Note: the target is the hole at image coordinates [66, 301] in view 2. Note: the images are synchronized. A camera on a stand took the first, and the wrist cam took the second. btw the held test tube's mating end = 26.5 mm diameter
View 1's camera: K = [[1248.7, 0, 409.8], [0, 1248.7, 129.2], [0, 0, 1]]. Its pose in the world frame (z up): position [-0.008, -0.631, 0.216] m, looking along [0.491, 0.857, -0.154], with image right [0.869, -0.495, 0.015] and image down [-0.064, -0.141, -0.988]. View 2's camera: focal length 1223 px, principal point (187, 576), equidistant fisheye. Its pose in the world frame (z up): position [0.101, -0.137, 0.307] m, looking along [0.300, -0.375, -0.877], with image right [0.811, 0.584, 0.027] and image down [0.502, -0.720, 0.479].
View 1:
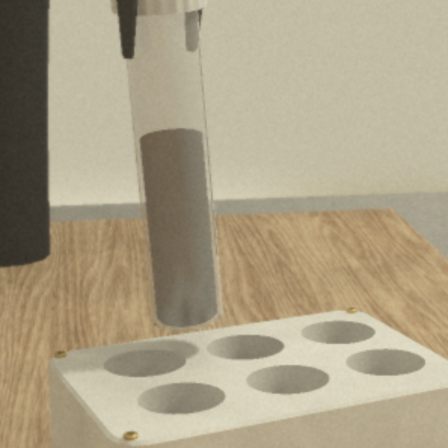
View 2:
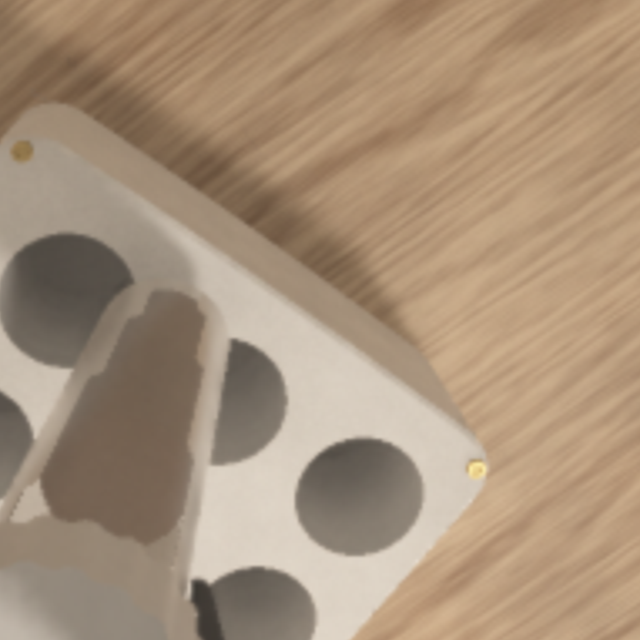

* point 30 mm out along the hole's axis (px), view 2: (56, 345)
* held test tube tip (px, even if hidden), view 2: (163, 340)
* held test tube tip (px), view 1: (187, 318)
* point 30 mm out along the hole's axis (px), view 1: (143, 283)
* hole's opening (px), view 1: (145, 362)
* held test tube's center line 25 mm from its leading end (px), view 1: (182, 255)
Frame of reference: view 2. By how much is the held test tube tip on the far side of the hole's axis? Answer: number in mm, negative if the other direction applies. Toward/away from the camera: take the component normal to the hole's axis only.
2.7
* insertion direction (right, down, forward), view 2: [-0.03, -0.48, 0.88]
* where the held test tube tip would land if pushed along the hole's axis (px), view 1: (188, 349)
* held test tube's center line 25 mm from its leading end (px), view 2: (149, 380)
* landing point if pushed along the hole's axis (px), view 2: (163, 323)
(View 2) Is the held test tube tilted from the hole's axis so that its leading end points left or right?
right
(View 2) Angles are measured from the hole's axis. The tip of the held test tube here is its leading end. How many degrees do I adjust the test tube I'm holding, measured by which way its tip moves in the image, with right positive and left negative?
-6°
